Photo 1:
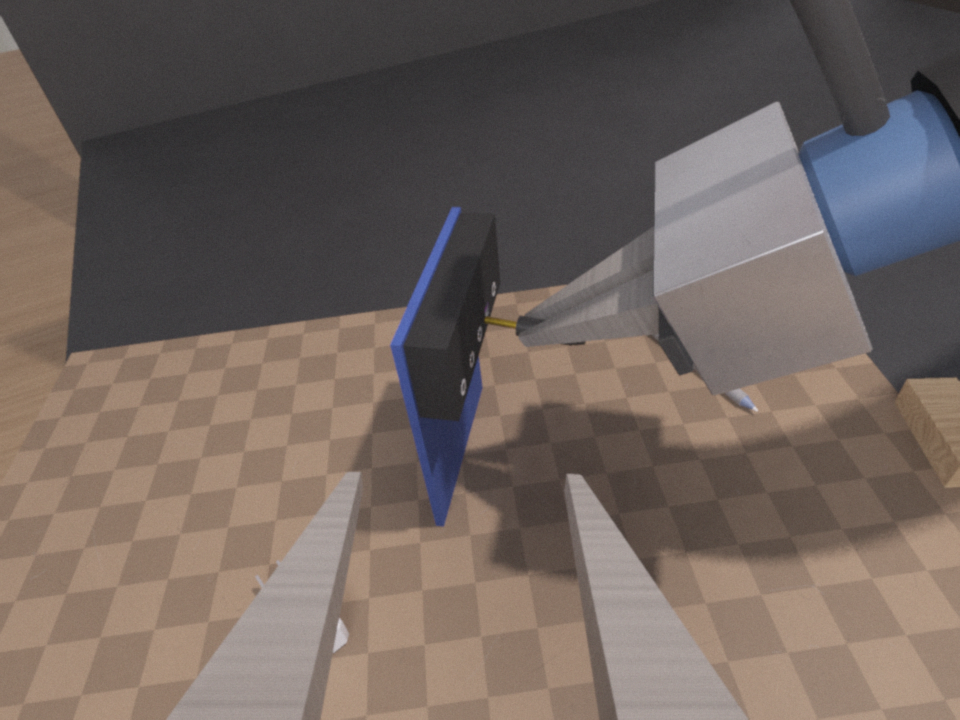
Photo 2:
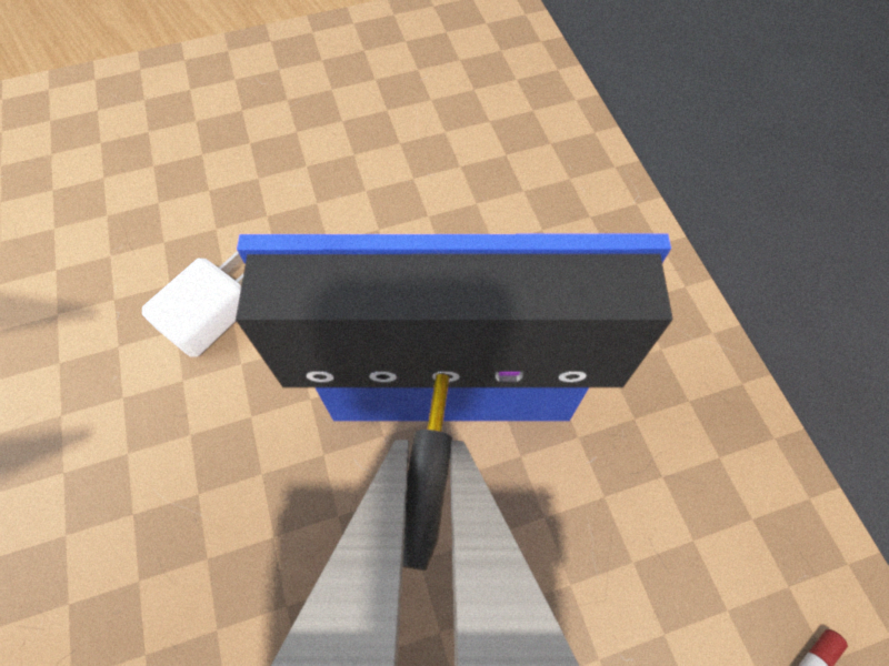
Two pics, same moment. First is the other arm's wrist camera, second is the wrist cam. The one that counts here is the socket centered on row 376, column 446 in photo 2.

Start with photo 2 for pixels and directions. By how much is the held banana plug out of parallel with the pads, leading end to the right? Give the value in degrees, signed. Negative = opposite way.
8

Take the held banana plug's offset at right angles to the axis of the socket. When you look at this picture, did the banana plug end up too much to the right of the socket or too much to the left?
left

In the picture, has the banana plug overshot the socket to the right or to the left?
It has overshot to the left.

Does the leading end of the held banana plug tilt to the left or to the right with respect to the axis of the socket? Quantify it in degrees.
8 deg right

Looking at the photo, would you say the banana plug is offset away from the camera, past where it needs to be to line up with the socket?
No

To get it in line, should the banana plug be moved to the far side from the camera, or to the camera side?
To the far side from the camera, 10.9 mm.

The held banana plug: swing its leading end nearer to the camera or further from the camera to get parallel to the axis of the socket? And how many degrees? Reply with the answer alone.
1 deg further

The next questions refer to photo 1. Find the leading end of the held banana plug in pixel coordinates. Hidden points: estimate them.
(484, 319)

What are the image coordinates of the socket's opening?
(479, 334)

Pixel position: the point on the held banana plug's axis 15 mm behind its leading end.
(512, 324)

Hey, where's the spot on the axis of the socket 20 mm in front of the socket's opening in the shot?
(517, 336)

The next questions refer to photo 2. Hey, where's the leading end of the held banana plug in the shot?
(442, 374)

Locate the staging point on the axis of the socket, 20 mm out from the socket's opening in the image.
(445, 440)

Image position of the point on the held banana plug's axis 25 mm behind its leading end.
(429, 460)

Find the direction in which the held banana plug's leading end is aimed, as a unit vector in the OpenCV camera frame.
[0.14, -0.89, 0.42]

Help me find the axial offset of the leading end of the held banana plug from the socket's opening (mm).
3.8

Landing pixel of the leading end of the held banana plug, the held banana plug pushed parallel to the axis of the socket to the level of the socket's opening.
(443, 362)

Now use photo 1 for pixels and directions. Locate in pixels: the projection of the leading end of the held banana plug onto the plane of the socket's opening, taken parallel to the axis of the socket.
(477, 319)
